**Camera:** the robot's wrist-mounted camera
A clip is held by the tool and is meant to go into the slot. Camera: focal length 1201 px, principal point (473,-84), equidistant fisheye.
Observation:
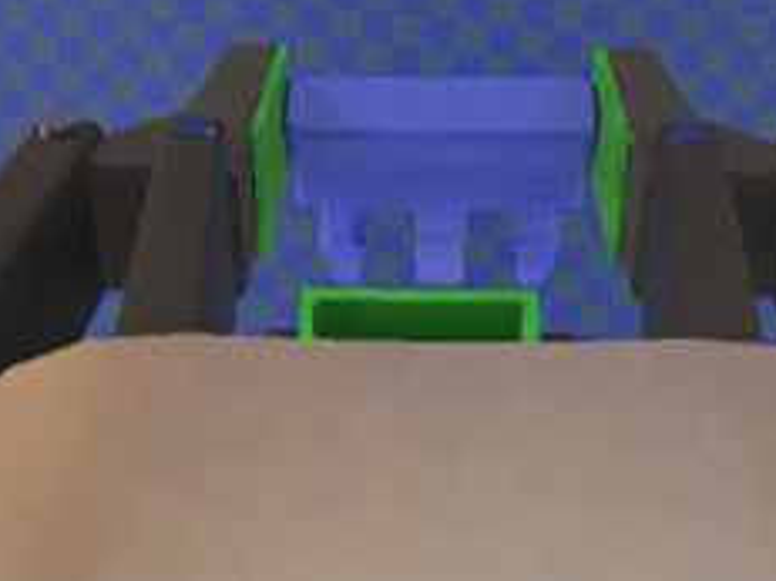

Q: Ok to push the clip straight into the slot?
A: No. Shift the clip 0.34 cm left and 0.11 cm closer to the camera. Then push it straight in.

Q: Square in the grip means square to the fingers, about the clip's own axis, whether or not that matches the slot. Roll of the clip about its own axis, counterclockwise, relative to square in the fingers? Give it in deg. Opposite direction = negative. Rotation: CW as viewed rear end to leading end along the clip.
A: 0
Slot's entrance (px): (419,321)
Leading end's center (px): (439,266)
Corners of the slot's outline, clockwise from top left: (313,297), (525,300), (527,342), (311,339)
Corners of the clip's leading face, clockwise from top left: (338,246), (540,248), (542,286), (336,284)
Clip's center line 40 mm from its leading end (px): (440,139)
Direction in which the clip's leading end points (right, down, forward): [-0.03, 0.66, 0.75]
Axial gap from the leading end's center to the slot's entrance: 2.05 cm
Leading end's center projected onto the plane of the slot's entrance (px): (439,315)
